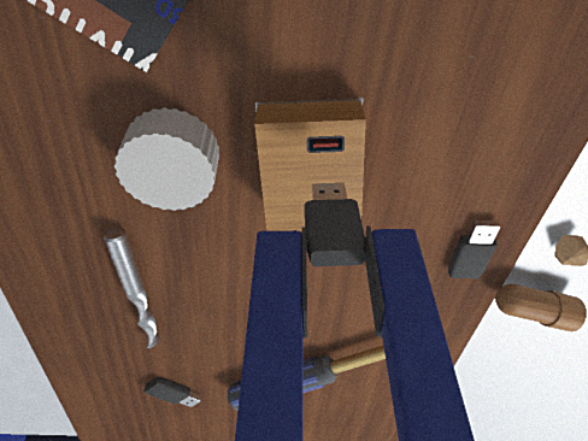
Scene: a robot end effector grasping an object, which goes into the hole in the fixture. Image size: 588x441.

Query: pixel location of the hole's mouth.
x=325, y=144

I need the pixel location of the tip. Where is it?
x=327, y=187

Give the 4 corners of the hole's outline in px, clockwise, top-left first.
x=308, y=138, x=342, y=137, x=342, y=149, x=309, y=151

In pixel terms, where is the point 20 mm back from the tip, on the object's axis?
x=332, y=221

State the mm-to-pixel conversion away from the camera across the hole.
2.3

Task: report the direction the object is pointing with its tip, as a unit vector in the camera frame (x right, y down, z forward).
[-0.05, -0.61, 0.79]

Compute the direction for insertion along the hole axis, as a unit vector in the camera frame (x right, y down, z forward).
[-0.03, -0.62, 0.78]

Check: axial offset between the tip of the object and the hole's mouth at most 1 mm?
No

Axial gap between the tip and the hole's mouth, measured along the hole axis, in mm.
16.4 mm

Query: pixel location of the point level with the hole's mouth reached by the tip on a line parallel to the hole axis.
x=325, y=164

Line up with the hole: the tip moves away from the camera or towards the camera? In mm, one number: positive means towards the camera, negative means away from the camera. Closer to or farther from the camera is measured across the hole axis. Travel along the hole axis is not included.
8.8

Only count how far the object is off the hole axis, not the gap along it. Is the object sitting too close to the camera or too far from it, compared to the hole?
Too far

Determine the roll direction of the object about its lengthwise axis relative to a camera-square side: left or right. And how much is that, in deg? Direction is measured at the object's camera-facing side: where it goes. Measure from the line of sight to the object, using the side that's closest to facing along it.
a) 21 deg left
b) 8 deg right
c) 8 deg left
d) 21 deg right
b

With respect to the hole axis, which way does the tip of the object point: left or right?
Left

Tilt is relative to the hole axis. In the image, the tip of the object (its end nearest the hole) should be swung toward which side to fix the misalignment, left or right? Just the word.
right

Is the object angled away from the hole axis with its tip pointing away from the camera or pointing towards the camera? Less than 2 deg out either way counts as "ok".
ok

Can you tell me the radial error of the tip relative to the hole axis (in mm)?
8.8
